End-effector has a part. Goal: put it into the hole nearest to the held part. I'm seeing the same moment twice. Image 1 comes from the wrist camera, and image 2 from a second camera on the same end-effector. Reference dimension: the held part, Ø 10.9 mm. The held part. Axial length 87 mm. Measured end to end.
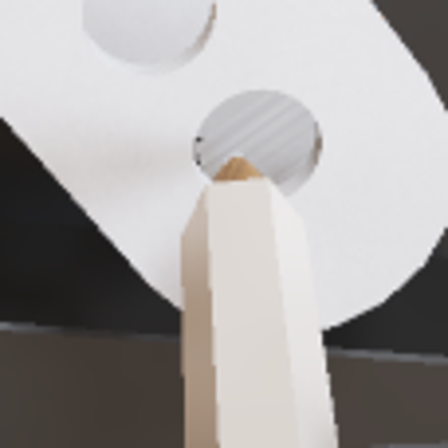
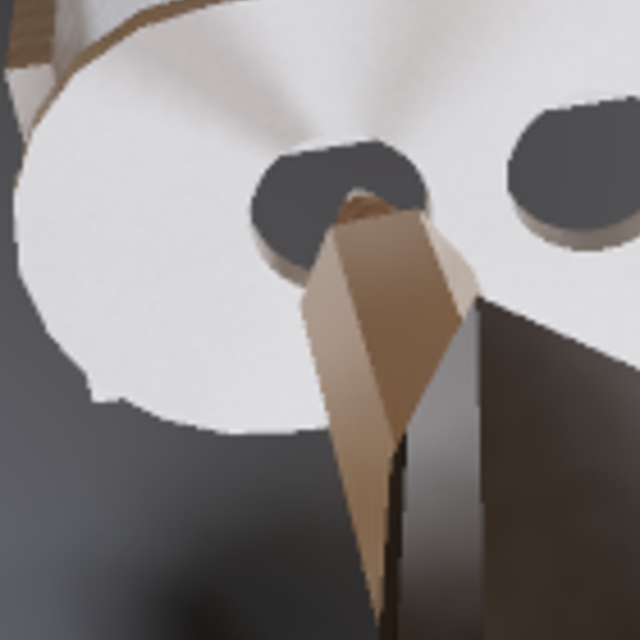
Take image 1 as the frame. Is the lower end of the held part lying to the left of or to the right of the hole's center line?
Left
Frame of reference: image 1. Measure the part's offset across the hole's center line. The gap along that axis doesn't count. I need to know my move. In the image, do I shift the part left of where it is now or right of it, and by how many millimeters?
Right of it, 2 mm
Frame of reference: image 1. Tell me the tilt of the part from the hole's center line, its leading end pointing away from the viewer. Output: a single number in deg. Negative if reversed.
+2
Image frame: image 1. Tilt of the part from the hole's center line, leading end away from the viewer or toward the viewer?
Away
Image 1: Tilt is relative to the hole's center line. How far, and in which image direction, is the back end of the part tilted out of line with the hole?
5° to the left
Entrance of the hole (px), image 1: (257, 148)
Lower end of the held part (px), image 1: (236, 156)
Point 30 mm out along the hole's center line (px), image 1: (314, 320)
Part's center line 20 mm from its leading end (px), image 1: (245, 264)
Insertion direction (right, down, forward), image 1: [-0.14, -0.32, 0.94]
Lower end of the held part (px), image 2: (356, 196)
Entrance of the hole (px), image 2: (340, 216)
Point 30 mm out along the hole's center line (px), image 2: (380, 474)
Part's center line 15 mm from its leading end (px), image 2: (389, 294)
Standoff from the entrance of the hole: 1 mm
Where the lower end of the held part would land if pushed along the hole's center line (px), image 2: (355, 188)
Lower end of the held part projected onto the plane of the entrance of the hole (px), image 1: (234, 150)
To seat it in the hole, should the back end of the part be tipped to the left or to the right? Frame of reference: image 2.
left
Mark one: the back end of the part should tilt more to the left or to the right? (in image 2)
left
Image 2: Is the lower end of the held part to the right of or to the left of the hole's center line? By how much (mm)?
1 mm right
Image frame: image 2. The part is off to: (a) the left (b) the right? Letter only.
b
